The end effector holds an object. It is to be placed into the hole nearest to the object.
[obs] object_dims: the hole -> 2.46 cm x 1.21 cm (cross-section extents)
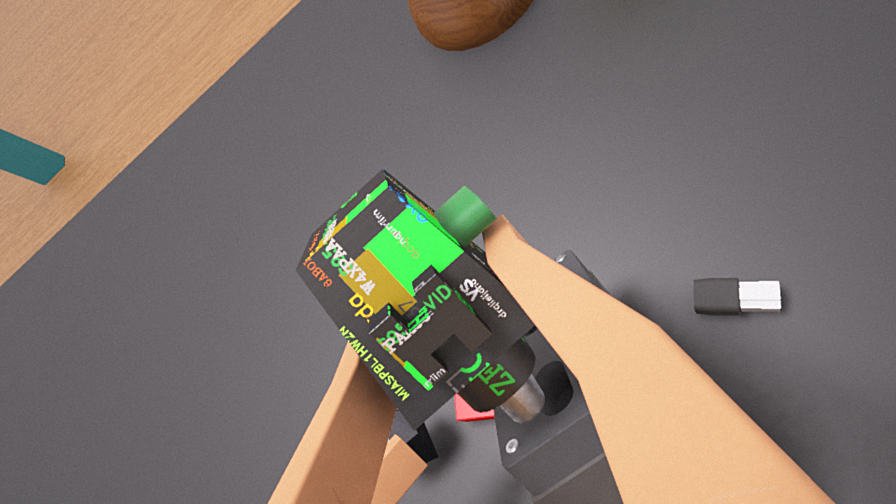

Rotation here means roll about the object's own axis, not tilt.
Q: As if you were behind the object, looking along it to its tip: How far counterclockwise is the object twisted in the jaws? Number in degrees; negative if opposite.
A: 10.2
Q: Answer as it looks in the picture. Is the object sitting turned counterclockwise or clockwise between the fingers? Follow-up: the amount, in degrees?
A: 10.2 degrees counterclockwise
